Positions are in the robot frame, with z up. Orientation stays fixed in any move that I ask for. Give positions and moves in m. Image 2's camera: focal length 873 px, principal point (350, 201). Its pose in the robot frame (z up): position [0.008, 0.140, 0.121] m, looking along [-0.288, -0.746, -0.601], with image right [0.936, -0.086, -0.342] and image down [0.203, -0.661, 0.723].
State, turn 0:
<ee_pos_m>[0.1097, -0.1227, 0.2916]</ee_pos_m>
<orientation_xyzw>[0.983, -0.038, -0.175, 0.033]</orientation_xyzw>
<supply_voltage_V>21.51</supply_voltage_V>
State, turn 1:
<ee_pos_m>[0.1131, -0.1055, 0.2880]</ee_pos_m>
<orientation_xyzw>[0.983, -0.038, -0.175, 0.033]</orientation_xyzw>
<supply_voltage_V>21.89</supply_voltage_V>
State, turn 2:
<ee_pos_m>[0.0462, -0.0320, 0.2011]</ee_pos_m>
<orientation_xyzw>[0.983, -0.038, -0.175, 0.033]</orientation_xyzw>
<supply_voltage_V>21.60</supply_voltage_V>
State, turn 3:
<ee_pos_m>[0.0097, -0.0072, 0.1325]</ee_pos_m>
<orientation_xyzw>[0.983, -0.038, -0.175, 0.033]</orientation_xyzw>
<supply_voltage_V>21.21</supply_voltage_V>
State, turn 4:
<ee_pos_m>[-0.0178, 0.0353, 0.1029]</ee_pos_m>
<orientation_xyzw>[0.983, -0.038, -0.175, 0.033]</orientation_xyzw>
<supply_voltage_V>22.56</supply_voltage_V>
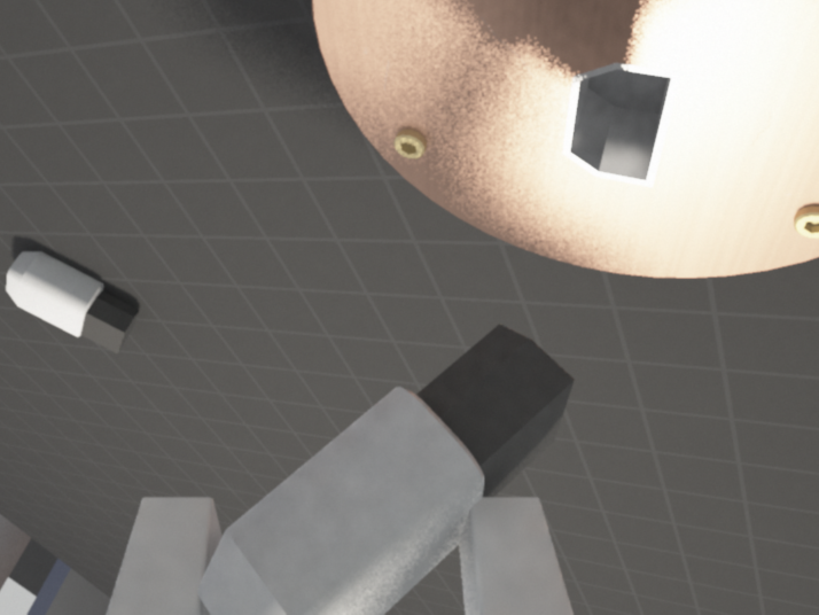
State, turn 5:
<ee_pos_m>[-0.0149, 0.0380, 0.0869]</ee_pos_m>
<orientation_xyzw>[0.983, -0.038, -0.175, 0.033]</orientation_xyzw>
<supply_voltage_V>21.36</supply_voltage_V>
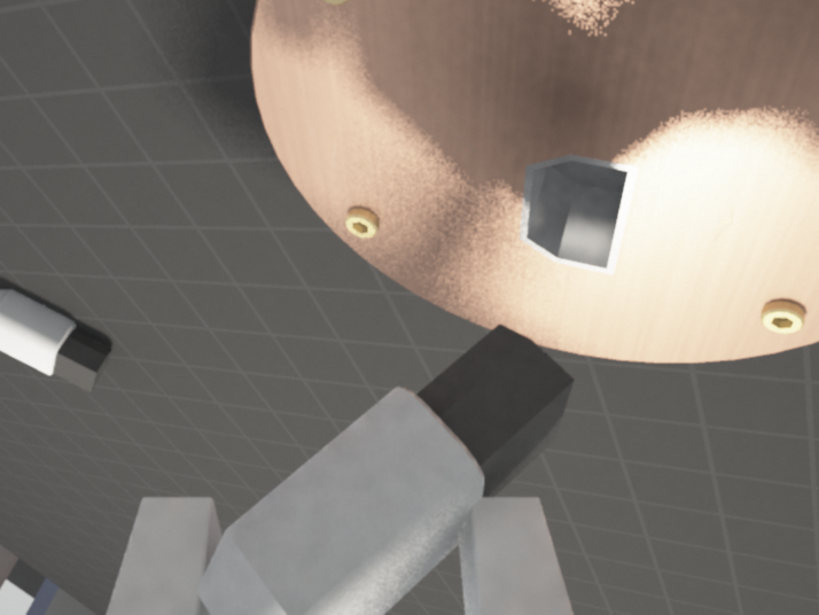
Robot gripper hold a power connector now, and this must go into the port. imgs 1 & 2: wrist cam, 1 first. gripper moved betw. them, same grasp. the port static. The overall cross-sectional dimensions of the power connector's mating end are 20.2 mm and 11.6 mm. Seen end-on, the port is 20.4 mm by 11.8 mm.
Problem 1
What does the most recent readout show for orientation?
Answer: [0.983, -0.038, -0.175, 0.033]

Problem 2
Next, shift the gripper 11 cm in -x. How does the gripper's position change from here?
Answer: [-0.1100, 0.0000, 0.0000]

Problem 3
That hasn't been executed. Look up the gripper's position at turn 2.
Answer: [0.0462, -0.0320, 0.2011]

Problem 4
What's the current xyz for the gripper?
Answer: [-0.0149, 0.0380, 0.0869]

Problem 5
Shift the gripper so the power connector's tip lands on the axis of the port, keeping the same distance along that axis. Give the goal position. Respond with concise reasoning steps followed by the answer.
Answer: Now at [-0.0149, 0.0380, 0.0869]
Move by [0.0004, 0.0062, 0.0000]
x: -0.0149 + 0.0004 = -0.0145
y: 0.0380 + 0.0062 = 0.0442
z: 0.0869 + 0.0000 = 0.0869
=> [-0.0145, 0.0442, 0.0869]
